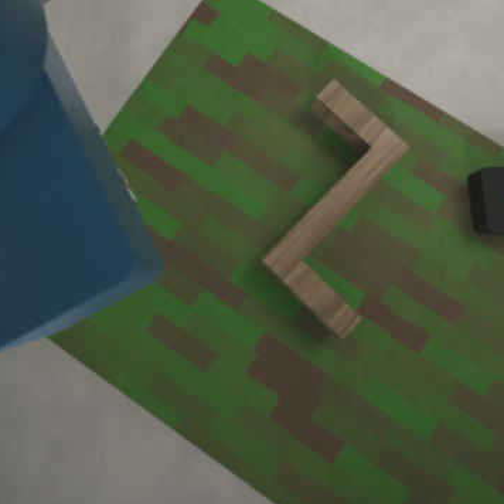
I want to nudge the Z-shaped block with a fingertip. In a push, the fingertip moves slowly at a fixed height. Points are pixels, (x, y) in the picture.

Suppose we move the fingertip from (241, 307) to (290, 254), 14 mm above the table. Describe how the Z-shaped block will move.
It slides along with almost no turn.
